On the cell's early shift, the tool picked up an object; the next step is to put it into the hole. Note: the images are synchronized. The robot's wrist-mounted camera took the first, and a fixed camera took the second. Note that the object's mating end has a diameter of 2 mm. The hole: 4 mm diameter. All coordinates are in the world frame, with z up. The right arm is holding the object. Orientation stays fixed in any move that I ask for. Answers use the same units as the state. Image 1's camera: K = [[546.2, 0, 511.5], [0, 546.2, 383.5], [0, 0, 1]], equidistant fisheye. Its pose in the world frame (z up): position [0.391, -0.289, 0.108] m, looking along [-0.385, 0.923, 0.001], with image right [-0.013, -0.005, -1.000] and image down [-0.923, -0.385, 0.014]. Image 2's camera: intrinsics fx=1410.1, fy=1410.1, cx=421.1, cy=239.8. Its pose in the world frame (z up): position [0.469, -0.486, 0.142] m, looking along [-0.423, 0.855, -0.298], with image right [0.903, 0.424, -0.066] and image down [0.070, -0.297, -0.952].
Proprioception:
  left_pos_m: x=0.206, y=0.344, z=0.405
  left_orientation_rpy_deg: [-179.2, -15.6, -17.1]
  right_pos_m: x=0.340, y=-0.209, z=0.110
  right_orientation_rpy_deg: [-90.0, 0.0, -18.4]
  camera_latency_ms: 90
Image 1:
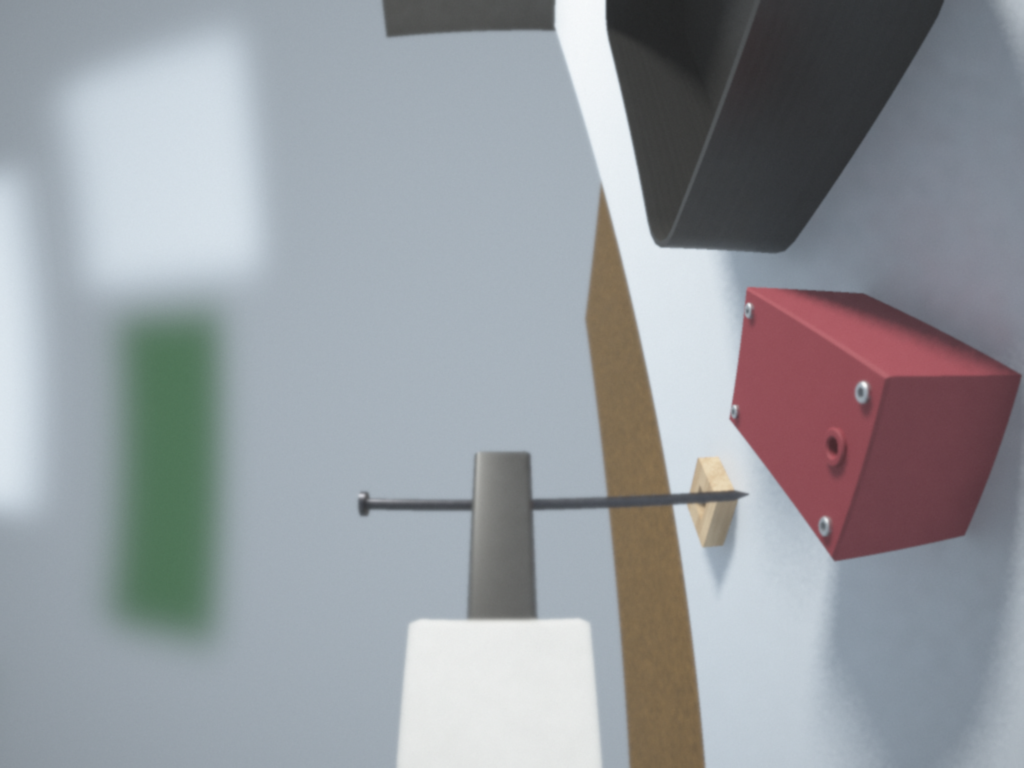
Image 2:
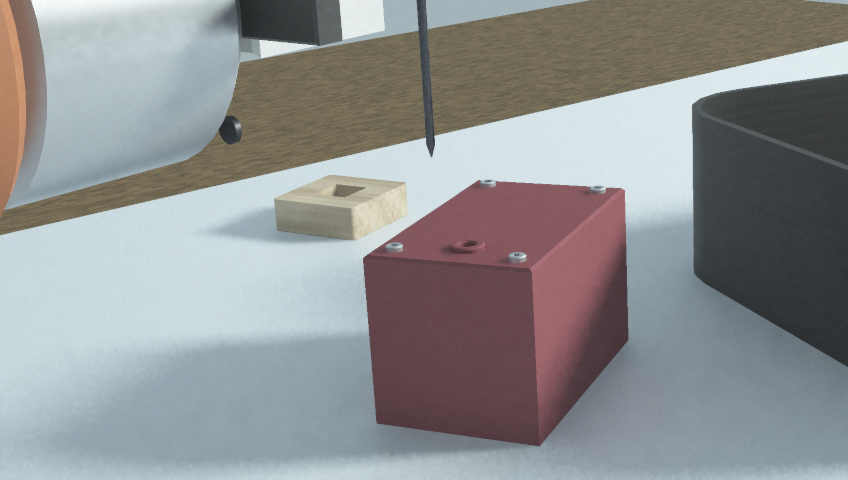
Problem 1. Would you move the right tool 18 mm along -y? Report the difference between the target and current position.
x=0.000, y=-0.018, z=0.000
